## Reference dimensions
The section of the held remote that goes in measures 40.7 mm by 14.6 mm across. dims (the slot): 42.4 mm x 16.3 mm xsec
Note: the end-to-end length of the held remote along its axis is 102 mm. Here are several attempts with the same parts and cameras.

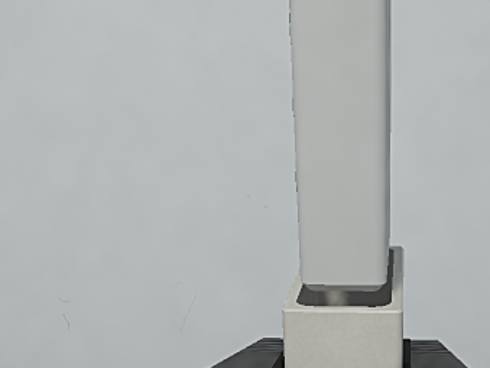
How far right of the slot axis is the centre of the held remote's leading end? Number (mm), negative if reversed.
0
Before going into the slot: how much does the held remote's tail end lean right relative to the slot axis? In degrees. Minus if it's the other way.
0
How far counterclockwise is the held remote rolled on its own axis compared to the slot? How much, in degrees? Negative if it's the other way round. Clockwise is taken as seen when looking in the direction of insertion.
0
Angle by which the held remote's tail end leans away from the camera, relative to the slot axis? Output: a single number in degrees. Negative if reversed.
0
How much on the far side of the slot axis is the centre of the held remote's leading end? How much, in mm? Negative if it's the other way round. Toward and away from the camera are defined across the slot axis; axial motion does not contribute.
0

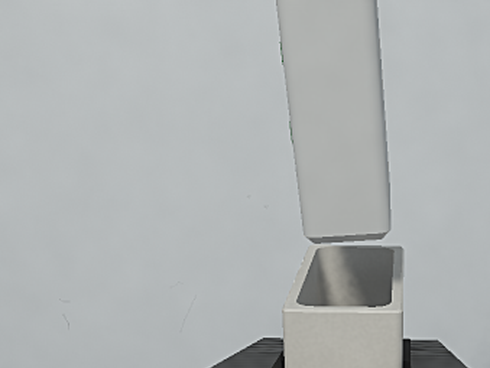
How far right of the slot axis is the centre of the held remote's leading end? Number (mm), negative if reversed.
0
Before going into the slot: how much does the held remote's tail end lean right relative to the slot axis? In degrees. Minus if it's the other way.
-4
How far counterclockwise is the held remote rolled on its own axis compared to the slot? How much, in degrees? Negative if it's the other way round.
1
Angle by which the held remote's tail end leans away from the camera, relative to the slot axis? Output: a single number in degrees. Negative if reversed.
-2
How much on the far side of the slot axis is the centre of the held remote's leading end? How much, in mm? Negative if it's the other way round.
0

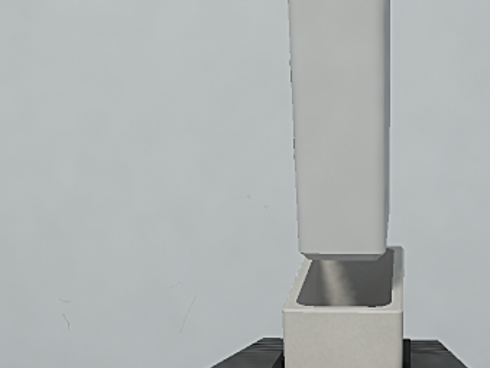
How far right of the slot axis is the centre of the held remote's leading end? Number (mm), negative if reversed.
0
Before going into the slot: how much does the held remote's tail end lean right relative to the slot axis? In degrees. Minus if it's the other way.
0
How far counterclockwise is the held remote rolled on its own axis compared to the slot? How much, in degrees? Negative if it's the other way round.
0
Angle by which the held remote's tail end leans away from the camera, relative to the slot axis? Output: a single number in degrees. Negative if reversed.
0
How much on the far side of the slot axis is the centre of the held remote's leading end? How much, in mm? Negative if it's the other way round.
0

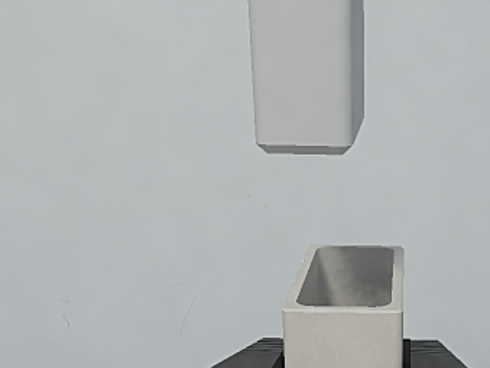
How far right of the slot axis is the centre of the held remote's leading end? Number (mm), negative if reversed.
-5
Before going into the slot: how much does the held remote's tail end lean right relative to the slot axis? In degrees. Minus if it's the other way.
0
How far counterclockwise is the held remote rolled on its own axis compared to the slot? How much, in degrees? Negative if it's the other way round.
0
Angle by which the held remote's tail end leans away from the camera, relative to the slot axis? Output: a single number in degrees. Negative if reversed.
0
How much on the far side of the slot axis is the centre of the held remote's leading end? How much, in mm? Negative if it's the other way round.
-8

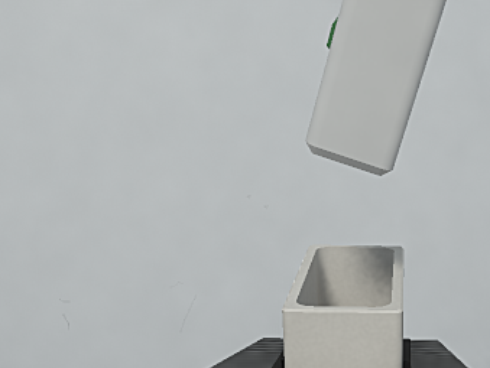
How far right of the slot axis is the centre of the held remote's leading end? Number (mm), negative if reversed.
0
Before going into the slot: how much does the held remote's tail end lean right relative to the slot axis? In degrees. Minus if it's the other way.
17
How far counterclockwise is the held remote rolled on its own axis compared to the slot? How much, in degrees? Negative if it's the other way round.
2
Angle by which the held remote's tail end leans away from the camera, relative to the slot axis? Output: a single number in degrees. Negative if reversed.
-3

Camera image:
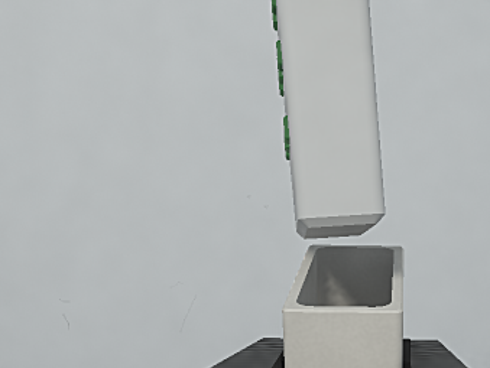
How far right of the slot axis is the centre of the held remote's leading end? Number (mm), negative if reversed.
-2
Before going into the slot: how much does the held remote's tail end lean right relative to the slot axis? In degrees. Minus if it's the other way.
-4
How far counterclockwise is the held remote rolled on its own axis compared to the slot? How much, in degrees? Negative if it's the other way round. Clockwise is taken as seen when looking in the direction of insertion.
8
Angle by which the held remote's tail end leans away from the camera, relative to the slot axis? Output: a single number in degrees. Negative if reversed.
16
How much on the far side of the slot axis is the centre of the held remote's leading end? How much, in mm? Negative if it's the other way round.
0

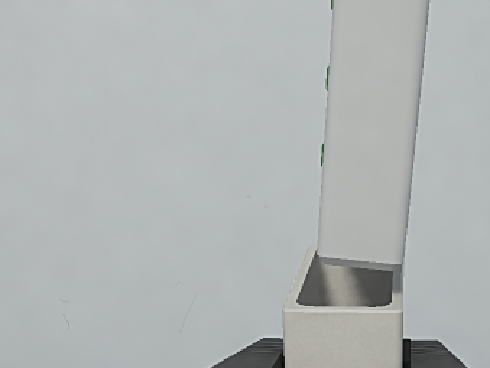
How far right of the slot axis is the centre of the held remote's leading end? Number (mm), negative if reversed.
3
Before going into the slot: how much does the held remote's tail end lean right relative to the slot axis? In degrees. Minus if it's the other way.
5
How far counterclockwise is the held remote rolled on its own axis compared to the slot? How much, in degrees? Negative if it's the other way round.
0
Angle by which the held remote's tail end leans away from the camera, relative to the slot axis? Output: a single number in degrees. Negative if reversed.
5
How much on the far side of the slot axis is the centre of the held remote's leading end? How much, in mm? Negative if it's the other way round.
-1

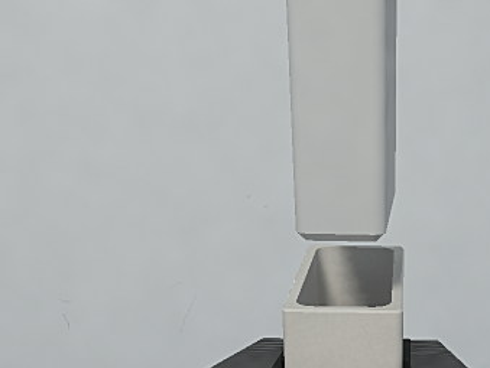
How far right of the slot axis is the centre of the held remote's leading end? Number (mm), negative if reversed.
0
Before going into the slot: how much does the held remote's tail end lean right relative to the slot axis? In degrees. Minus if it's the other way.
0
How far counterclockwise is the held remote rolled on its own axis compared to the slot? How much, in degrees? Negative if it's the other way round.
-2
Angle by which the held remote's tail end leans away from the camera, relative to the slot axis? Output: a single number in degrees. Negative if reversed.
0
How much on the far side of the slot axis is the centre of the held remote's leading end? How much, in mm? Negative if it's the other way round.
-4
